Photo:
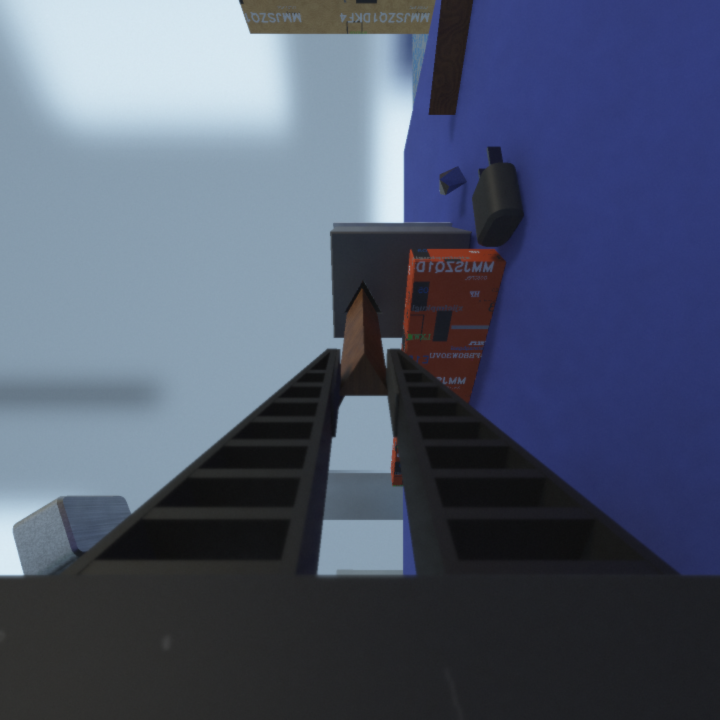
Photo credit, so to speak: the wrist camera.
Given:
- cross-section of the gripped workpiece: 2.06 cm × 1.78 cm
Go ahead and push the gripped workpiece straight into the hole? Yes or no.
Yes. It's lined up and straight, so guide it straight in.
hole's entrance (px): (363, 302)
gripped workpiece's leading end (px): (362, 305)
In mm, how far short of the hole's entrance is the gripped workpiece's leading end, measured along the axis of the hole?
Unclear from nearly end-on: roughly 0 to 15 mm. A look from the side would help.
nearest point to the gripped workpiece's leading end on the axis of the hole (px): (363, 304)
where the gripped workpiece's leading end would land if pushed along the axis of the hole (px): (362, 303)
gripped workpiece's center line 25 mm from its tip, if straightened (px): (362, 316)
